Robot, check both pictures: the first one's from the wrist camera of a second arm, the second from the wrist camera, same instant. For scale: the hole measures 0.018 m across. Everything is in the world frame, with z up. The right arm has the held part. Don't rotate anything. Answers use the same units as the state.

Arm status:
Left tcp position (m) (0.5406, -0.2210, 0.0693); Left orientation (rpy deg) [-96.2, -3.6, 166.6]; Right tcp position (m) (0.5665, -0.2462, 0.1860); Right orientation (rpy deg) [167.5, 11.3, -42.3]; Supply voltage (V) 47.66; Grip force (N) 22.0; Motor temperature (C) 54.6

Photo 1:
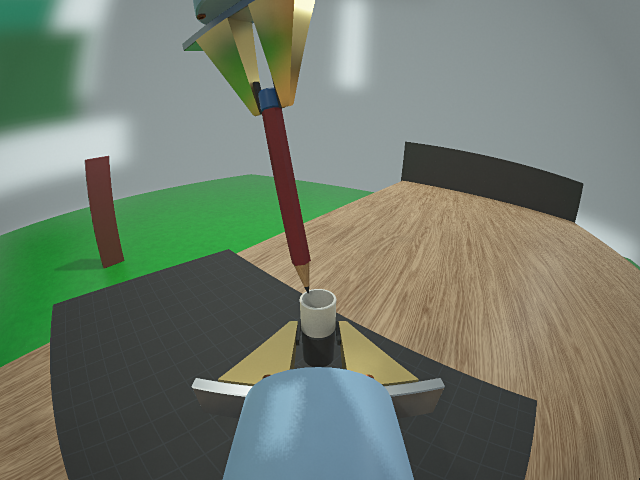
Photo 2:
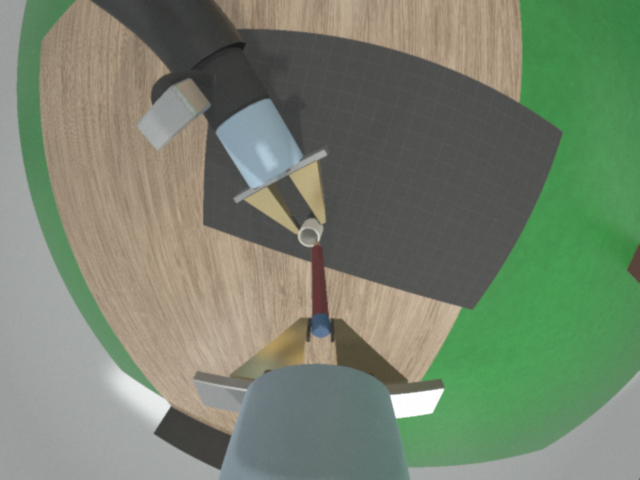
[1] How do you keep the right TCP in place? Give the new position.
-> (0.5665, -0.2462, 0.1860)
